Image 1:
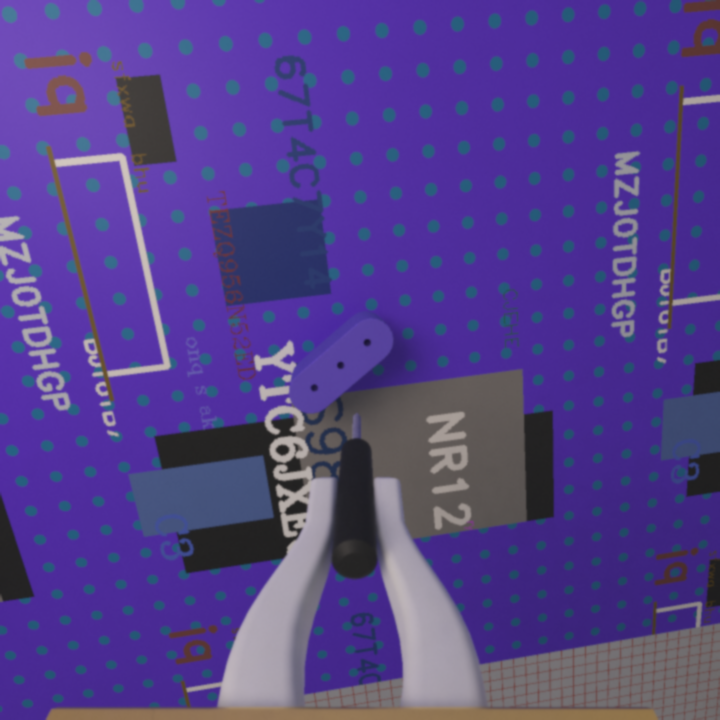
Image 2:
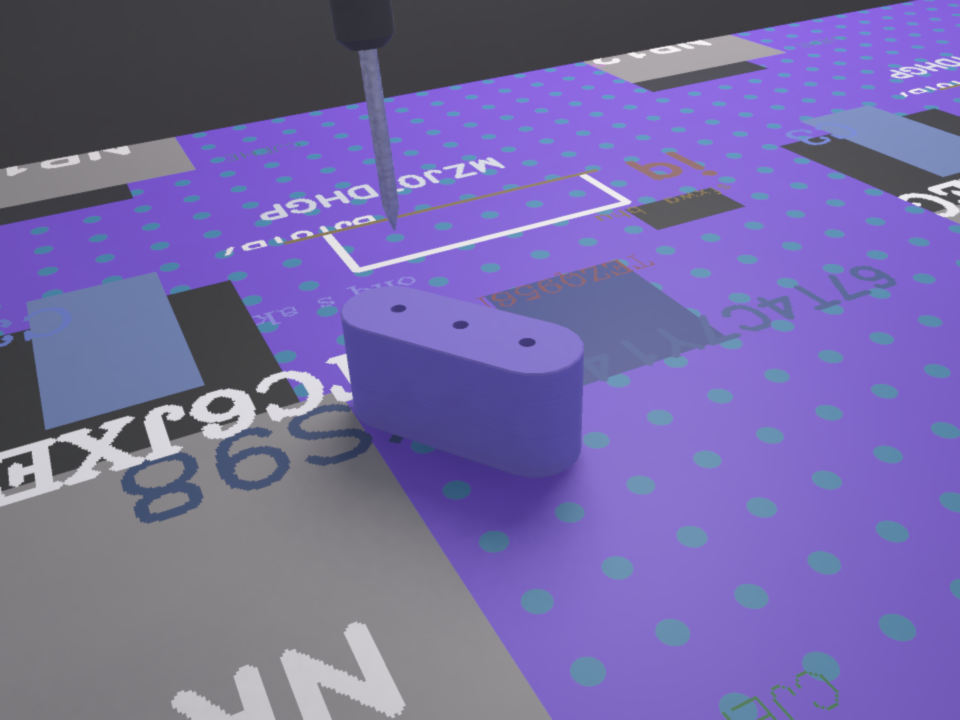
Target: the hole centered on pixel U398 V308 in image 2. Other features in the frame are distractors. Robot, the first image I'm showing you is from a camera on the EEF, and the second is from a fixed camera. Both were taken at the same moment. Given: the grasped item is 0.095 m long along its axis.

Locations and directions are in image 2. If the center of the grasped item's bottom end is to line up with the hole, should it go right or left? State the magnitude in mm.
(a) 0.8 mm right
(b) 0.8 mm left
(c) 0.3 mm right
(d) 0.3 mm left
b

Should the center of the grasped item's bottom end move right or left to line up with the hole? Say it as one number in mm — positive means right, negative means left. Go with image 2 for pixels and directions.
-0.8

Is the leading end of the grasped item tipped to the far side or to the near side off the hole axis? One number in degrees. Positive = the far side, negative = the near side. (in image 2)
-5

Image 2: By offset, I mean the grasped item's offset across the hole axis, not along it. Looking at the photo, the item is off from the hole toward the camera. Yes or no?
Yes

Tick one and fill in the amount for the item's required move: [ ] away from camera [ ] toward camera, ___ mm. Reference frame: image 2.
Away from camera, 18.4 mm

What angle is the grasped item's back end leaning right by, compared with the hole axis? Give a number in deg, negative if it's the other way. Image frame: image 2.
-3

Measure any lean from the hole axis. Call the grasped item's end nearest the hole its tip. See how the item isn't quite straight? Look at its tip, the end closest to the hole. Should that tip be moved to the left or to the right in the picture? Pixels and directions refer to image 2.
Left
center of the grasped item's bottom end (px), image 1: [357, 413]
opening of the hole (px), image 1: [314, 387]
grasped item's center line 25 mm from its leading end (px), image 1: [356, 438]
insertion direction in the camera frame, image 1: [-0.09, -0.23, 0.97]
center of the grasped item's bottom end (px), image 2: [394, 230]
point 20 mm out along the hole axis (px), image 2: [390, 229]
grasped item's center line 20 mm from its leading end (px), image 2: [379, 129]
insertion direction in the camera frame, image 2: [0.04, 0.83, 0.55]
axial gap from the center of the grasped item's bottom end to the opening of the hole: 28.2 mm
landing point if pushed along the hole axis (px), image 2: [406, 350]
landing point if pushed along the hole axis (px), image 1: [352, 393]
